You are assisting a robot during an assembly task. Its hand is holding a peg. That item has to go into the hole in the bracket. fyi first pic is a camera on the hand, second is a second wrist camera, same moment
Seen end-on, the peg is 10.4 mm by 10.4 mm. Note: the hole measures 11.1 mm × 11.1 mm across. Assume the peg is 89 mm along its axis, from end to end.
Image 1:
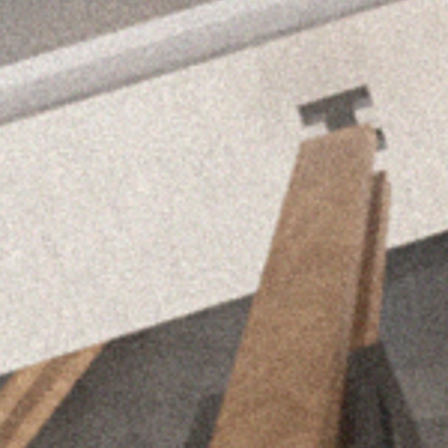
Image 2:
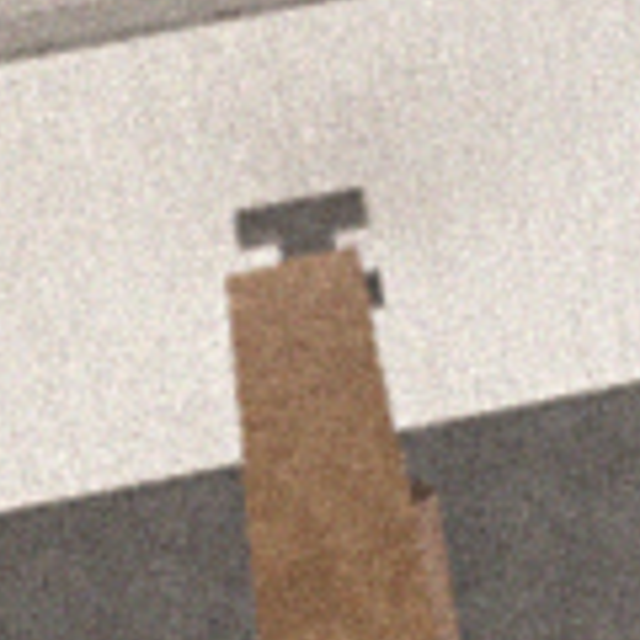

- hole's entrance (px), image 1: (342, 127)
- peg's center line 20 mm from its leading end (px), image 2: (324, 451)
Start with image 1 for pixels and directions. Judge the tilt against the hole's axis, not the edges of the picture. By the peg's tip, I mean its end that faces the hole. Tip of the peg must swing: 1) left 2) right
1
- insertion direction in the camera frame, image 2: [-0.13, -0.22, 0.97]
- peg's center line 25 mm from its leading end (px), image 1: (332, 235)
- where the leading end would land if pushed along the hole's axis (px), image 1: (343, 128)
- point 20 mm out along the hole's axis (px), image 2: (302, 358)
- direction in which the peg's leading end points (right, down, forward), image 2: [-0.22, -0.31, 0.92]
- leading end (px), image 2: (303, 318)
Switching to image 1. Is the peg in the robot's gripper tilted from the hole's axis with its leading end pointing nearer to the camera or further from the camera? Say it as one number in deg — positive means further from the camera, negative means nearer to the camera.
5.3
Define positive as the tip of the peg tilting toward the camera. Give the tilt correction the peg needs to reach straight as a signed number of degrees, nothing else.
5.3
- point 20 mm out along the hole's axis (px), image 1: (347, 186)
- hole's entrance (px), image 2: (308, 260)
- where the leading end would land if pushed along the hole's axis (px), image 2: (307, 257)
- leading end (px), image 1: (346, 165)
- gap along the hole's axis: 12.7 mm
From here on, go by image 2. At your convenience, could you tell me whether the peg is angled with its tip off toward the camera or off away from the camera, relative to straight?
Toward
